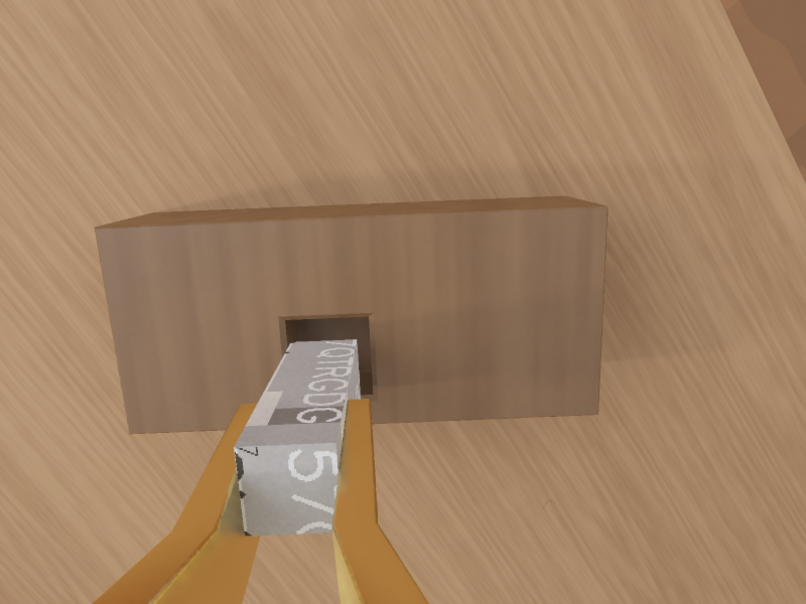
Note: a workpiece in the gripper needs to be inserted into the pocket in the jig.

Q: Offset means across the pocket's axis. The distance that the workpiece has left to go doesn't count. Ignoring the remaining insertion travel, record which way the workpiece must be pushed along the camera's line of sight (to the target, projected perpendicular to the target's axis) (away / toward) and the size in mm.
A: Toward, 0.8 mm
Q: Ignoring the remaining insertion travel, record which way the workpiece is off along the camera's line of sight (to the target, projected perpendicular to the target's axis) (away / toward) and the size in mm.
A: Away, 0.8 mm
